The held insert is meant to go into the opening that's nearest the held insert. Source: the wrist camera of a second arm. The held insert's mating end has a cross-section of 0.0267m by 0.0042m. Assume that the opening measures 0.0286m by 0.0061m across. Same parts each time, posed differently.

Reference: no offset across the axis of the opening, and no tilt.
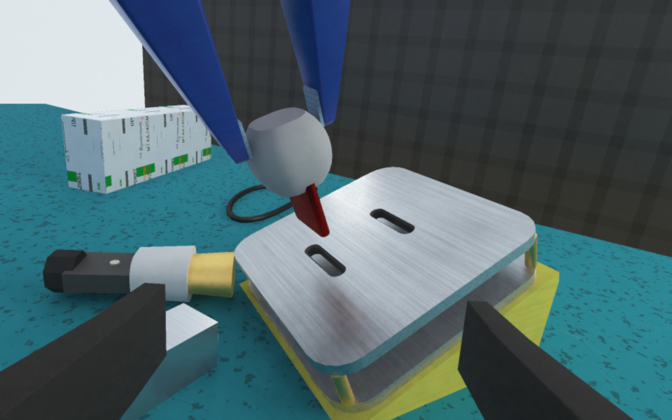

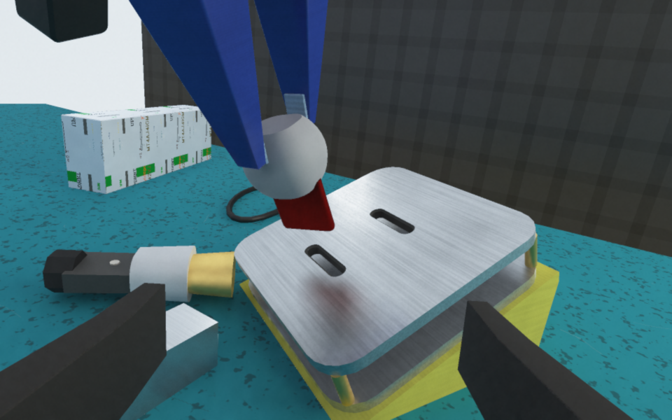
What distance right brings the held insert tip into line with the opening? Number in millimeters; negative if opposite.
1.8
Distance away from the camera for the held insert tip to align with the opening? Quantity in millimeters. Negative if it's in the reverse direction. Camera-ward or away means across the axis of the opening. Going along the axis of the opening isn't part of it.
-4.3
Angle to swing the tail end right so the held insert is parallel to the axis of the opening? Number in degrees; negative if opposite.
0
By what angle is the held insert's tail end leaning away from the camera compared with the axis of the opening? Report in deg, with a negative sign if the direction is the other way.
0
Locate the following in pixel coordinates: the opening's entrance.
[324, 259]
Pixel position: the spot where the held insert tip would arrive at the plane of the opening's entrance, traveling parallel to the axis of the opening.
[318, 255]
